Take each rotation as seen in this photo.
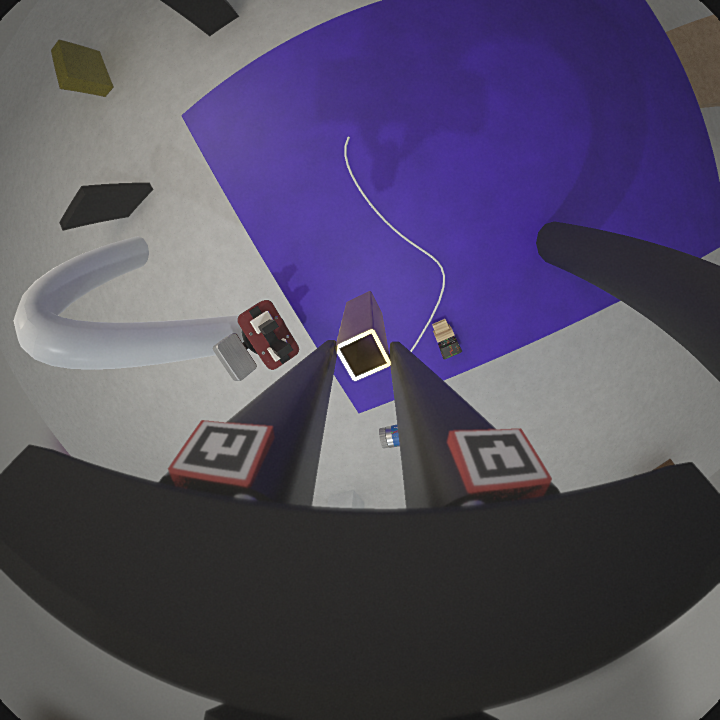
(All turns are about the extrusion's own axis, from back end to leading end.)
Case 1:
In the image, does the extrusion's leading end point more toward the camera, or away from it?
Away

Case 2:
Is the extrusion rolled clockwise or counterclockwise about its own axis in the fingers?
Counterclockwise

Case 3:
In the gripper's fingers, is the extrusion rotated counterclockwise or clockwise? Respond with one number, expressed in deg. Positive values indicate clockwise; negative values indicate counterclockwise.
-28
